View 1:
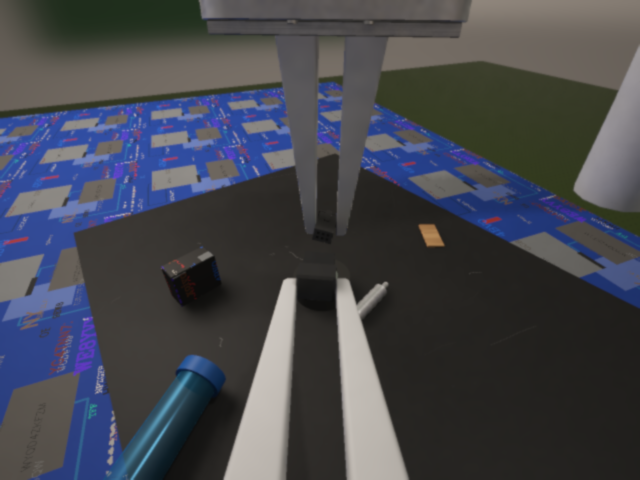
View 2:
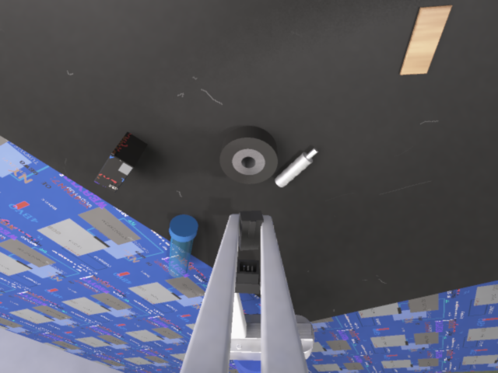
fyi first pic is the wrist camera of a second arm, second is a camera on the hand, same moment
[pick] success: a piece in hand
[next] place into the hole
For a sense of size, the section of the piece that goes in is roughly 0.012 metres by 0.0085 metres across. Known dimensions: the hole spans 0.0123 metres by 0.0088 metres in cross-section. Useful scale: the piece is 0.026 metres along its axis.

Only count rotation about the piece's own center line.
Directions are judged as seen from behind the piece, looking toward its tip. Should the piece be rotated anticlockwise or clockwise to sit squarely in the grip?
Clockwise
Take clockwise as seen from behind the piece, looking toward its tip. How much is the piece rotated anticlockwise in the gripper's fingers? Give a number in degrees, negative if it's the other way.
11
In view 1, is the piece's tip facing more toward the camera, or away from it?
Toward
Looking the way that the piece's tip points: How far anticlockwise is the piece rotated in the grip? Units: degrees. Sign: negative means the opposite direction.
11
